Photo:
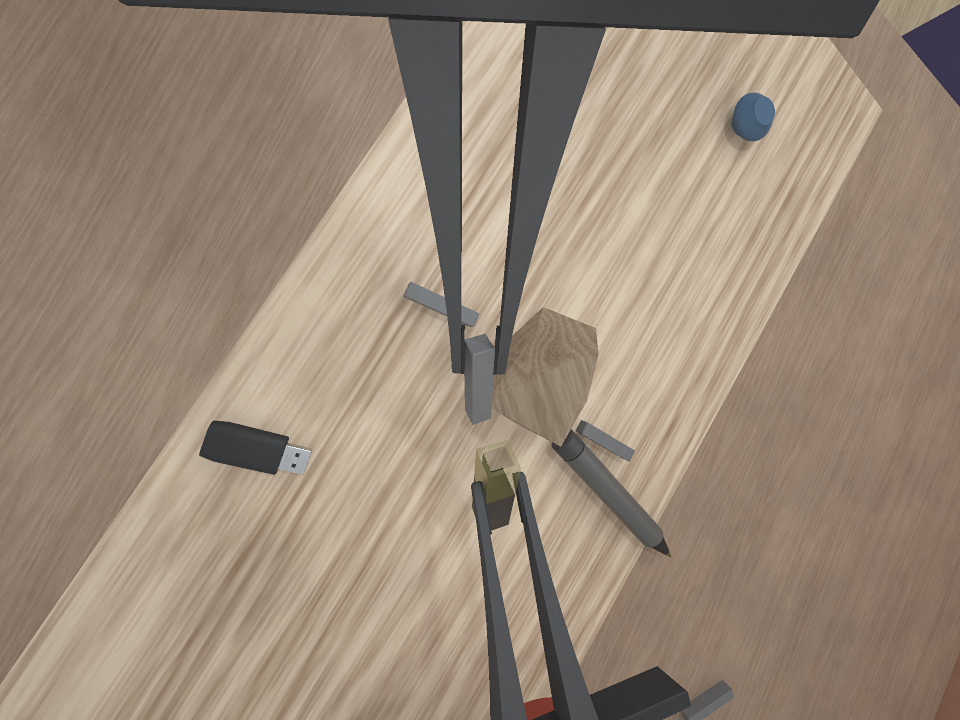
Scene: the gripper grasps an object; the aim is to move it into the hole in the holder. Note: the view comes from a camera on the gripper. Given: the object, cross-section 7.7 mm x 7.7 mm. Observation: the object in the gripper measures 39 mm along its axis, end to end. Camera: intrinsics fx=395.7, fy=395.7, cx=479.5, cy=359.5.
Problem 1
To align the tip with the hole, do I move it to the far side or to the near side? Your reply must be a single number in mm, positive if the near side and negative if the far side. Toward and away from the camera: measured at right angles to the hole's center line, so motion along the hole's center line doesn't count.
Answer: 14.4
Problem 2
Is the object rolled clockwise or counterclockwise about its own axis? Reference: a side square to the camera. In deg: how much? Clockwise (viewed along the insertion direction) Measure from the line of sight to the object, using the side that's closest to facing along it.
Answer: 24 deg counterclockwise
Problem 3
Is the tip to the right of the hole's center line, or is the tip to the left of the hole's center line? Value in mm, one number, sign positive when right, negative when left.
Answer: -9.4
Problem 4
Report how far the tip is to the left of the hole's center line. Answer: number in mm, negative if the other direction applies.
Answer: 9.4
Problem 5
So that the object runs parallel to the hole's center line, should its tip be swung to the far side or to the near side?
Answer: near side
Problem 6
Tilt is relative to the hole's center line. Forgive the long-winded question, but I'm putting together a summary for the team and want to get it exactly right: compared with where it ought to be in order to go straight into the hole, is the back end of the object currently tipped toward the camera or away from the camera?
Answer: Toward
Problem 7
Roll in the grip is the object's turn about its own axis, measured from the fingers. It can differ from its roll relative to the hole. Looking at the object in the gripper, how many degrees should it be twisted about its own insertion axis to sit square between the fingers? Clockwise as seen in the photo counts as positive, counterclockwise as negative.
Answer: 24°
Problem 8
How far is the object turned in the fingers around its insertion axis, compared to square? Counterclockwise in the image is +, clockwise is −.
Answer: 24°
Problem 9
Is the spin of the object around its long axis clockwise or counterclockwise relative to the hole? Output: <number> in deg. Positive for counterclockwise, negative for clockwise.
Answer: 3
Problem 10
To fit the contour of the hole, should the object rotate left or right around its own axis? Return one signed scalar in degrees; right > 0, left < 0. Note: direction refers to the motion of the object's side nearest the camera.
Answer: -3
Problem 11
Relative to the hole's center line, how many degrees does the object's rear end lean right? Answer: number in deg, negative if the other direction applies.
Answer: -1
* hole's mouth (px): (498, 458)
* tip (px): (477, 414)
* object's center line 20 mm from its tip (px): (478, 382)
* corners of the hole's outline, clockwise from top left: (483, 451), (504, 445), (513, 464), (491, 471)
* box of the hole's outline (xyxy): [483, 445, 513, 471]
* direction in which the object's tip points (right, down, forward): [-0.01, 0.68, 0.74]
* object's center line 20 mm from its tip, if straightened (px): (480, 379)
